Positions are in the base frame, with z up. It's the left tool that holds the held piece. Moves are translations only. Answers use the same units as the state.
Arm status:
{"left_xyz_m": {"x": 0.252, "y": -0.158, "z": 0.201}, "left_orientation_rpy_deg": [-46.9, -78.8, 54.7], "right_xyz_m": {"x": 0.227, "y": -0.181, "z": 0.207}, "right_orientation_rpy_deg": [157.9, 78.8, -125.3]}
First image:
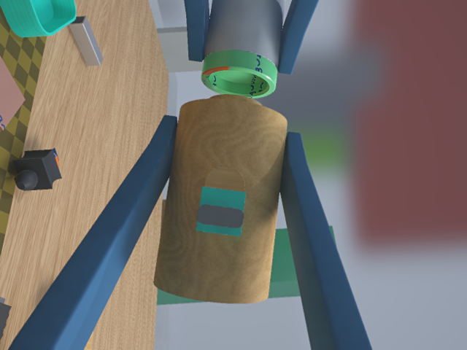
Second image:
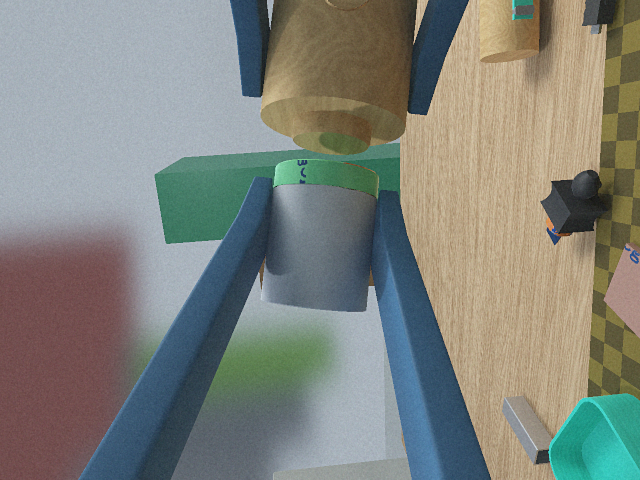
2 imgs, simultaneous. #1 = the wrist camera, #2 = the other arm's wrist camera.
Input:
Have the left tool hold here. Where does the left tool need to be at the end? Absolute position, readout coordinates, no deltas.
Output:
{"x": 0.252, "y": -0.158, "z": 0.201}
